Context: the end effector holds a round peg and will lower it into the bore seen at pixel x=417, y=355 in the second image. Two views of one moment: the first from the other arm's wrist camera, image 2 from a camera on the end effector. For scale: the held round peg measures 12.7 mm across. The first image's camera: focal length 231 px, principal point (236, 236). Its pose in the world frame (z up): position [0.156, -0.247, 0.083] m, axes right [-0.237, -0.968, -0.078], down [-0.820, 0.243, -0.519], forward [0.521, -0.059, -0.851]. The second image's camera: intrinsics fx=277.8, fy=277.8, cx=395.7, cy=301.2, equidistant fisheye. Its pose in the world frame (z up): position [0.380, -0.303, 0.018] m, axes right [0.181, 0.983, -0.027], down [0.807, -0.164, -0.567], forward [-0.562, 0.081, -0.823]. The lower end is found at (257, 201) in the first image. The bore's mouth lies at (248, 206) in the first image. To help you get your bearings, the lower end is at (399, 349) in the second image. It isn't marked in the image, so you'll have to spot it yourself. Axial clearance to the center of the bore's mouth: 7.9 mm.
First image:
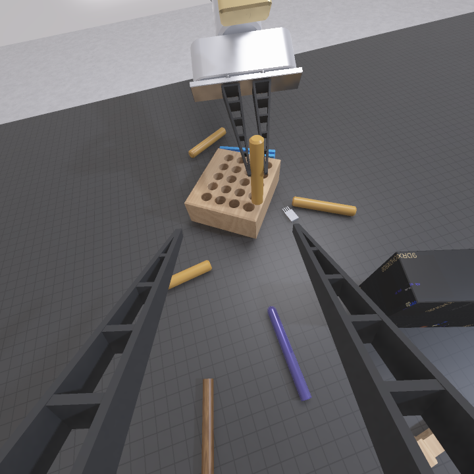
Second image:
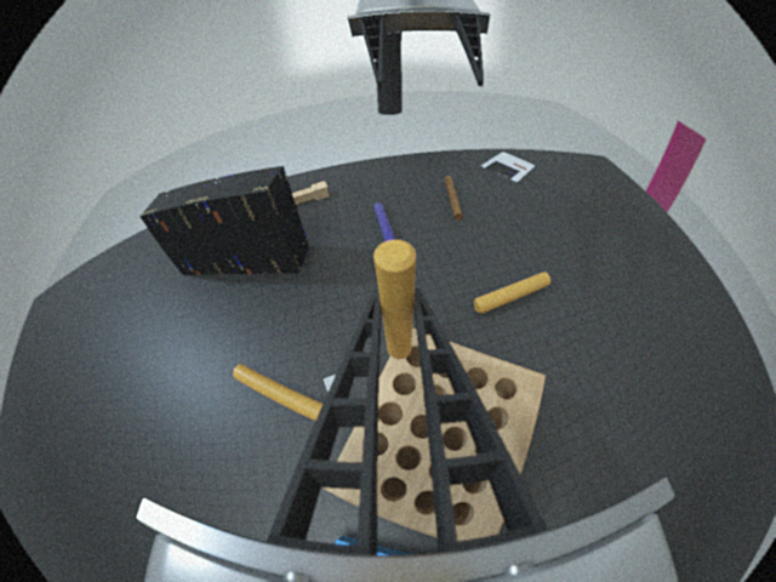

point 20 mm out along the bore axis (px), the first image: (248, 195)
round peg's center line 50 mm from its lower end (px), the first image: (256, 165)
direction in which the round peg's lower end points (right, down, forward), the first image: [0.08, 0.56, 0.82]
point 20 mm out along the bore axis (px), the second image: (418, 339)
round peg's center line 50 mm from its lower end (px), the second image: (397, 300)
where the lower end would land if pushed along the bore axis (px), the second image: (399, 355)
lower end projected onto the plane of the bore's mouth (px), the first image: (257, 206)
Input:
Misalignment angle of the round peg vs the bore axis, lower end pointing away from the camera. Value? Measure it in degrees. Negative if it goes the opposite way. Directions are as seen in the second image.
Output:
3
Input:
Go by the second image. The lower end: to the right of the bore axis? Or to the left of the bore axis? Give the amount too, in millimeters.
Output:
left, 9.9 mm
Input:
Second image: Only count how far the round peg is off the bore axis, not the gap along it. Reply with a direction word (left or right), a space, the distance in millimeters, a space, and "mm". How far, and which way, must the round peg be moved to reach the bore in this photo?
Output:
right 9.9 mm
